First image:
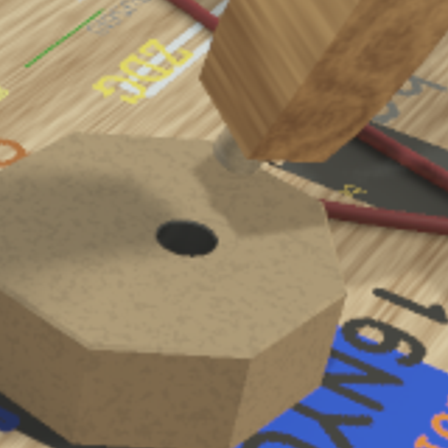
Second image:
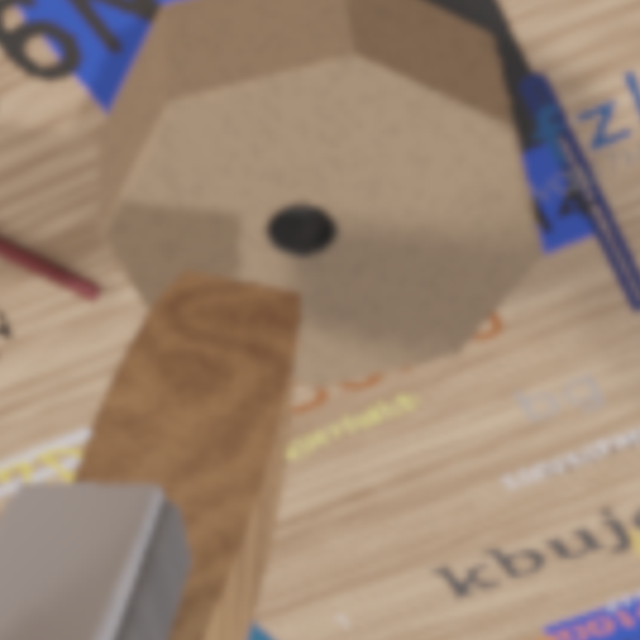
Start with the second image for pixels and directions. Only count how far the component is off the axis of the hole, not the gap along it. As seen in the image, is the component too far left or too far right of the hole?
Too far left
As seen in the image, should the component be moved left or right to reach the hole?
Right
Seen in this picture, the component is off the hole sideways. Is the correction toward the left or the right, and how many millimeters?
Toward the right, 8 mm
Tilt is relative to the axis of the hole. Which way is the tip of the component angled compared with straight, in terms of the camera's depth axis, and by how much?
Away from the camera, 14°
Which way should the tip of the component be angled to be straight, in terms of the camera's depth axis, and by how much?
Toward the camera, 14°
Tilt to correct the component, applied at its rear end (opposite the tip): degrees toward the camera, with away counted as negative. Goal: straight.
-14°
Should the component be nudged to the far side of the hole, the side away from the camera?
No
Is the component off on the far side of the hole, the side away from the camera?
Yes
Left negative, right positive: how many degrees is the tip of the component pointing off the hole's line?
12°
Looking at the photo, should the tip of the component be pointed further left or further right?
It should be pointed further left.
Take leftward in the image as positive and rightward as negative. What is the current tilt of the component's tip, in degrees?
-12°
